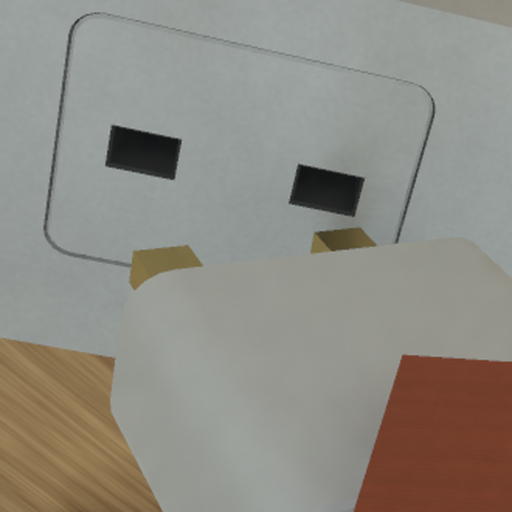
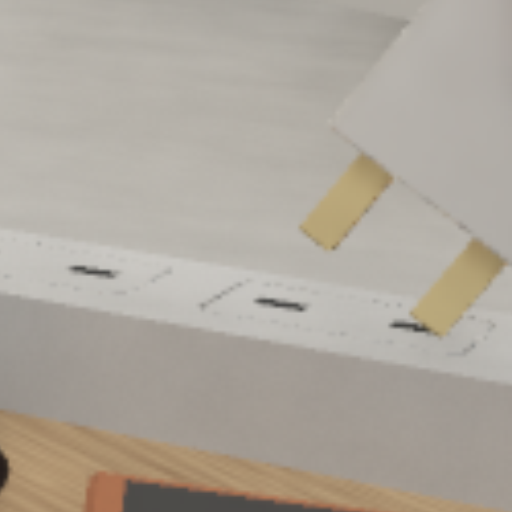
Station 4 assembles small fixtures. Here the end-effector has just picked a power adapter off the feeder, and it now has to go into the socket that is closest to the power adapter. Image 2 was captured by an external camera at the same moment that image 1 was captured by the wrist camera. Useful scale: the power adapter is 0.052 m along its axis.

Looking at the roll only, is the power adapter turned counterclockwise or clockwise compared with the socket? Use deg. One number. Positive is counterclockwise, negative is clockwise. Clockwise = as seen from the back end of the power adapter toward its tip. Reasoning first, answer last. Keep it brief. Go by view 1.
Across its tip, its midline runs from (129, 264) to (355, 239)
Matched to the socket, that would run from (129, 262) to (355, 241)
So it's rolled about 1° counterclockwise
So: 1
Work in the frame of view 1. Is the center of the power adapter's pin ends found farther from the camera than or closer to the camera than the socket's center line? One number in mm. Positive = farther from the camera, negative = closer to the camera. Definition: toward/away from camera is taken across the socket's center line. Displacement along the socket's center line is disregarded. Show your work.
View 1: tip at (249, 251), socket at (236, 172)
View 2: tip at (369, 283), socket at (348, 315)
Let g be the gap along the axis, d the offset away from view 1's camera, and s the offset to the right in view 1
s ≈ 3.8 mm
In view 1 it looks 8.6 mm out along the axis: 0.54 g + 0.84 d - 0.02 s = 8.6
In view 2 it looks 5.7 mm out along the axis: 0.98 g - 0.18 d - 0.04 s = 5.7
Solving: g = 7.0 mm, d = 5.8 mm
So: 5.8
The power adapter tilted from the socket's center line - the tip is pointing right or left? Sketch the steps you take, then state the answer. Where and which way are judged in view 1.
Tip at (249, 251)
30 mm back along its center line: (367, 400)
If it were straight, that would be at (205, 433)
The difference has a component of 149.5 px right
At about 10.31 px/mm, that's 149.5 / 10.31 = 14.5 mm
Its back end leans asin(14.5 / 30) = 29° that way, so its tip points left
So: Left
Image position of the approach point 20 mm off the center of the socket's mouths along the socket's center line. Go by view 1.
(208, 271)
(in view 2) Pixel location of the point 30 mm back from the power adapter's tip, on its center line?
(494, 136)
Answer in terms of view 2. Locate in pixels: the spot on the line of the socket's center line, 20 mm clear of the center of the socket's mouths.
(366, 196)
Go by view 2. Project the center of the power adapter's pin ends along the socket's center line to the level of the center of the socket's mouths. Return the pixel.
(363, 325)
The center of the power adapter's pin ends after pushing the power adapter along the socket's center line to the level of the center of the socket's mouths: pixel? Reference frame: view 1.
(257, 217)
